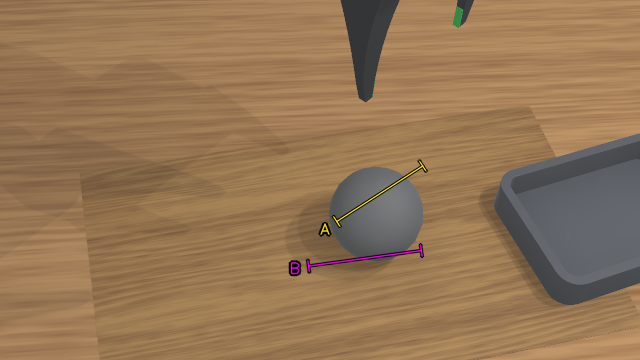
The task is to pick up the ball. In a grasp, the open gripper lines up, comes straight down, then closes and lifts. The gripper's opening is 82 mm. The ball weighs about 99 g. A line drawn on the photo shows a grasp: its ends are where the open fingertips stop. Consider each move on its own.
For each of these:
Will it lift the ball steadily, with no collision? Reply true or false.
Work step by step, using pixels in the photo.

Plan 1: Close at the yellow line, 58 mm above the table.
Open fingertips: (336, 221) and (422, 166)
Way in: clear.
The fingers overlap it by 10 mm from their tips.
They meet a corner or a slope.
That's too steep for friction to hold.
Answer: false

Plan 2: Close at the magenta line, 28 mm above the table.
Open fingertips: (308, 266) and (421, 250)
Way in: clear.
The fingers overlap it by 20 mm from their tips.
They only catch its edge, so the first finger pushes it aside.
Answer: false
